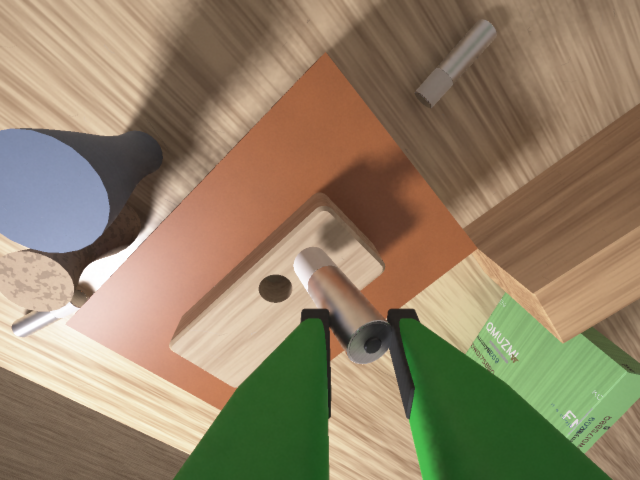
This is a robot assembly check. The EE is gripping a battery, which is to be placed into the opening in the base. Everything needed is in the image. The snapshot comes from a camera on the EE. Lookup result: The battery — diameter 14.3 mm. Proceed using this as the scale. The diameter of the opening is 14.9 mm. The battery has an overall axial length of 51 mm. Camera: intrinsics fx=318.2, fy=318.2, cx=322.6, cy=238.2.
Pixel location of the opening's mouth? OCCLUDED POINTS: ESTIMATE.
[275, 288]
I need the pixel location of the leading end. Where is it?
[310, 262]
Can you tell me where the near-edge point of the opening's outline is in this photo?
[274, 274]
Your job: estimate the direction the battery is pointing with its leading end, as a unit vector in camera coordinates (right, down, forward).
[-0.36, -0.37, 0.86]
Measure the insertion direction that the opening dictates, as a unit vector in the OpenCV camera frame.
[-0.11, -0.42, 0.90]
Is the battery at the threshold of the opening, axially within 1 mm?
no
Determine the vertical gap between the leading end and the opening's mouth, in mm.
8.0 mm
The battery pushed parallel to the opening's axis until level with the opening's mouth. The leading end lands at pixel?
[309, 253]
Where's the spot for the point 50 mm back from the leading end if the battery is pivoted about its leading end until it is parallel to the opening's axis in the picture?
[324, 356]
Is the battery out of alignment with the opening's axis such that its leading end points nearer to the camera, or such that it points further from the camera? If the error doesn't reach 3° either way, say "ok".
ok
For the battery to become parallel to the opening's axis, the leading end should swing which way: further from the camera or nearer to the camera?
nearer
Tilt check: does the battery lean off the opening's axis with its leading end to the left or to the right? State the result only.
left
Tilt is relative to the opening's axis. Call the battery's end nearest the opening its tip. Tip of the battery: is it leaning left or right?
Left.
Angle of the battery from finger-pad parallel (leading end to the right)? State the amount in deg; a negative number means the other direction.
-21
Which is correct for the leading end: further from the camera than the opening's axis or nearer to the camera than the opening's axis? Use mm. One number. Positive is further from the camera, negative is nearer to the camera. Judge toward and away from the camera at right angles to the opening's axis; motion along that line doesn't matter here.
-16.8
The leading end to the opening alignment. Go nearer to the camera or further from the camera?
further
